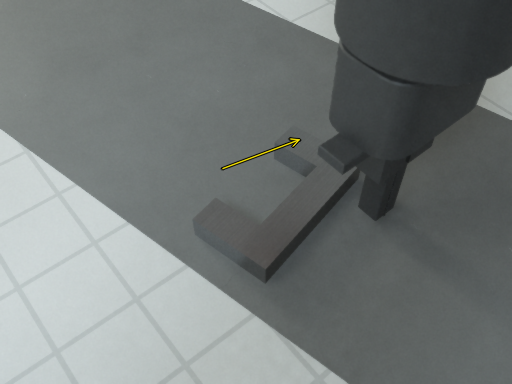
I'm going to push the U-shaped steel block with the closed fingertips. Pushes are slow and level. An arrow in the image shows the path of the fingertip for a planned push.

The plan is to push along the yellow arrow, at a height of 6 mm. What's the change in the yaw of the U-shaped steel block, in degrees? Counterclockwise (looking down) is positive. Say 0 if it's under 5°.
-23
